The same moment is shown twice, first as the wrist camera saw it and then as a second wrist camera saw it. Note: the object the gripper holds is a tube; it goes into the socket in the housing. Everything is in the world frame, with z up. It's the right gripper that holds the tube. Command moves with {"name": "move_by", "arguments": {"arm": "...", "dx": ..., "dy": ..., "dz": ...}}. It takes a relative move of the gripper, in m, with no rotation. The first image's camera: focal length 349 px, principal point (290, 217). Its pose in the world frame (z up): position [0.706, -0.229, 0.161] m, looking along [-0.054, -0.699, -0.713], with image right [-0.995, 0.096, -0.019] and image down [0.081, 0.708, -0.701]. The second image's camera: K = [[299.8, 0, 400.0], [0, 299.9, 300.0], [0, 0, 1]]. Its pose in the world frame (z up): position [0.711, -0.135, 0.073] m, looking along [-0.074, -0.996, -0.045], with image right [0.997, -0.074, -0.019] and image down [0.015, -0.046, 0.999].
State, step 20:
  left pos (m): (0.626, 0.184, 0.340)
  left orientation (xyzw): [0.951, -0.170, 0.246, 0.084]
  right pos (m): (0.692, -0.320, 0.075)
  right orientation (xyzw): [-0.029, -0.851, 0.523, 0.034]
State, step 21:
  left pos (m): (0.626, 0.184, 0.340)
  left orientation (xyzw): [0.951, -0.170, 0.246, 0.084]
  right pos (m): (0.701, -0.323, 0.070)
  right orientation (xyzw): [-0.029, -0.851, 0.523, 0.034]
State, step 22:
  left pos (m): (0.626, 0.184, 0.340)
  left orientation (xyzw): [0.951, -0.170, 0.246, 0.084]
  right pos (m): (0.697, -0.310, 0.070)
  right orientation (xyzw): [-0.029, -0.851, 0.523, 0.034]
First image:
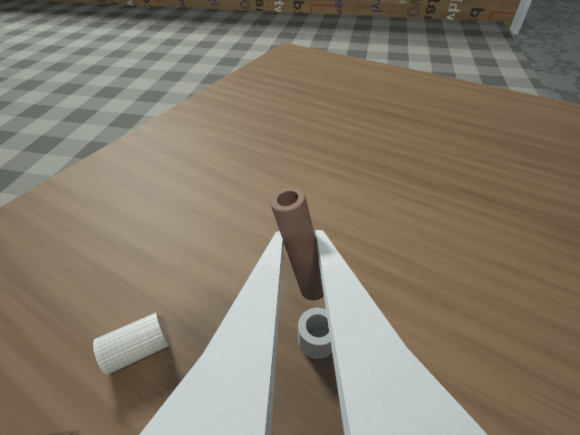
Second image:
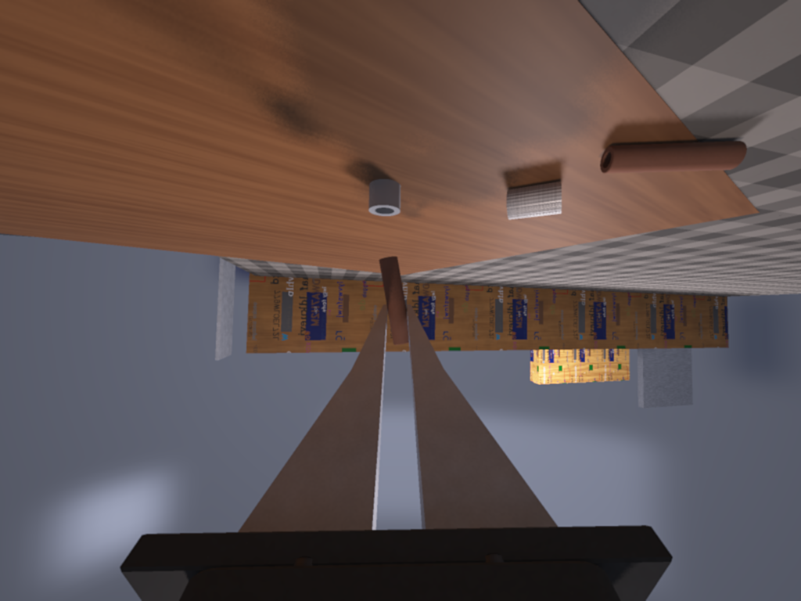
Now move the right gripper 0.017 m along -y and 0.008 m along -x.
{"name": "move_by", "arguments": {"arm": "right", "dx": -0.008, "dy": -0.017, "dz": 0.000}}
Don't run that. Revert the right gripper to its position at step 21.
{"name": "move_by", "arguments": {"arm": "right", "dx": 0.004, "dy": -0.013, "dz": 0.000}}
